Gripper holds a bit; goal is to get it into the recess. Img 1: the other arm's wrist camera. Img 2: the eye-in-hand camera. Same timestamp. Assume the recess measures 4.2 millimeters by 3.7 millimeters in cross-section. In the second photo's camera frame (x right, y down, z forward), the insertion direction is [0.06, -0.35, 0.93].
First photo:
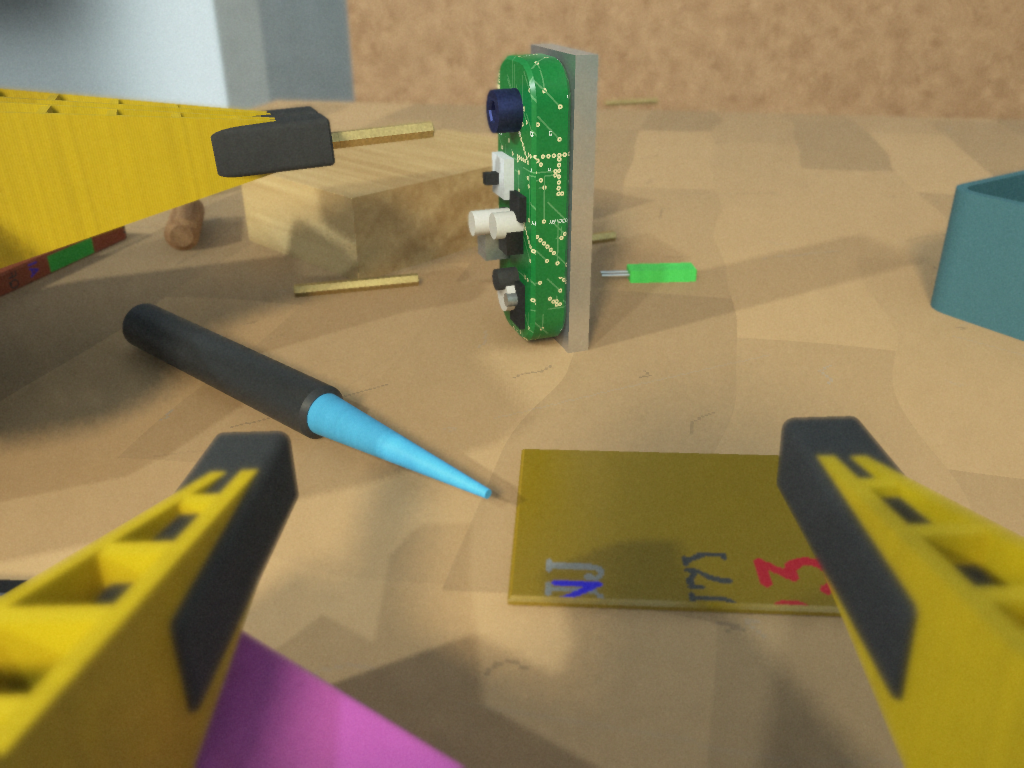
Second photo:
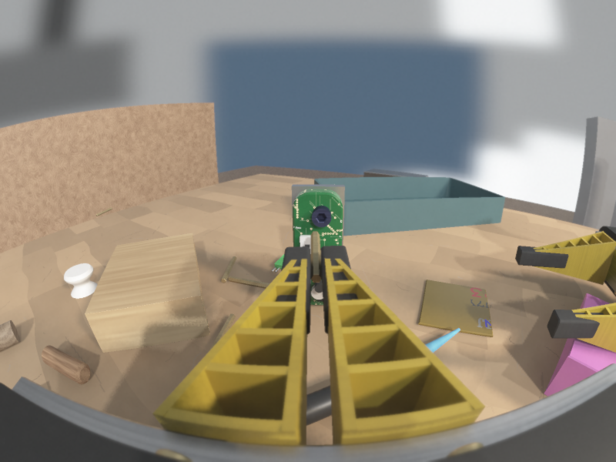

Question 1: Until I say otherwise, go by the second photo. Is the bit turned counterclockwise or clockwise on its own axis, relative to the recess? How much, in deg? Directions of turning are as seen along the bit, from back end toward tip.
Unclear from this view: somewhere between 22 degrees clockwise and 8 degrees counterclockwise. A closer look or another angle would help.

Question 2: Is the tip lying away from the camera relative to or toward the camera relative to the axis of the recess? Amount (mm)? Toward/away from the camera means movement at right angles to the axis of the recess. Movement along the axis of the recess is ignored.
away, 3 mm

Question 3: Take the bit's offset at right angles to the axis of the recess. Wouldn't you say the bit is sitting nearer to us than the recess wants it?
No
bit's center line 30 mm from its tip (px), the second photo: [316, 272]
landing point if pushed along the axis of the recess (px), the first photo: [489, 125]
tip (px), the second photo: [315, 234]

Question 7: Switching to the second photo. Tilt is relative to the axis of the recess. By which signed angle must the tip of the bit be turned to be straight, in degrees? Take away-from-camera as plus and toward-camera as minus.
+2°

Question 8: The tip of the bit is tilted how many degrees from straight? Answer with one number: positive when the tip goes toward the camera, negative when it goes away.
+2°
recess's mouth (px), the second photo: [321, 218]
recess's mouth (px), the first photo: [492, 111]
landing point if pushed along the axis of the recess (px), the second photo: [316, 224]
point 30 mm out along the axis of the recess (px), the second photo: [320, 244]

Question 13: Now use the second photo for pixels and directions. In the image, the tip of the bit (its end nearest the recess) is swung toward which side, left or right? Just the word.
left

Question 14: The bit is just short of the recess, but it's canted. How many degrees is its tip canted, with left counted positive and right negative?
+3°
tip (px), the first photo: [432, 129]
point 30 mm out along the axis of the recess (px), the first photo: [348, 120]
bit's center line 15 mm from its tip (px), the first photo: [361, 137]

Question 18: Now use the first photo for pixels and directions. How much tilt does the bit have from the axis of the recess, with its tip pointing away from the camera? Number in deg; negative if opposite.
+2
